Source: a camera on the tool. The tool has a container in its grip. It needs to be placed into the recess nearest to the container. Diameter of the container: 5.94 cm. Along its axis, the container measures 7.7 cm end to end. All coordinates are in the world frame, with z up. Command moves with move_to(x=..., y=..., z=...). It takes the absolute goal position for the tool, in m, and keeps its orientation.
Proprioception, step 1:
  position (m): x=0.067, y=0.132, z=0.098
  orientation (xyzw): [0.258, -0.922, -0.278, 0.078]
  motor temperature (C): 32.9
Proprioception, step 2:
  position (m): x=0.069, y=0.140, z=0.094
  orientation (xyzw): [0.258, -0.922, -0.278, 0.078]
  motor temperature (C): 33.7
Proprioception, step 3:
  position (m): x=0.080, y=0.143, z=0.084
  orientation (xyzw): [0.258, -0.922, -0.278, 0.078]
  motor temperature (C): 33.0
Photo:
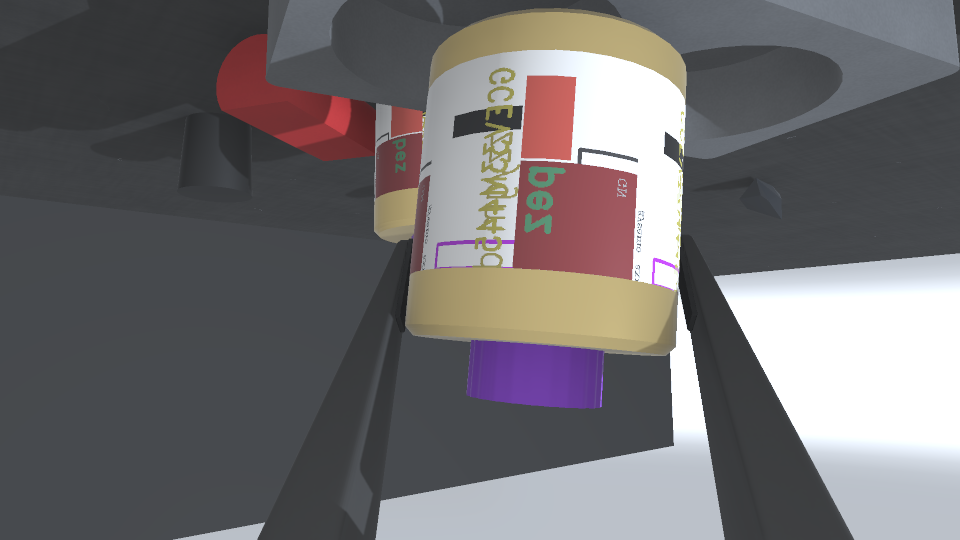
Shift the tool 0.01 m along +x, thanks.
move_to(x=0.090, y=0.143, z=0.084)

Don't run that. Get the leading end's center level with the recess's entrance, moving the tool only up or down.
move_to(x=0.080, y=0.143, z=0.079)

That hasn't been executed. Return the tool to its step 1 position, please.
move_to(x=0.067, y=0.132, z=0.098)
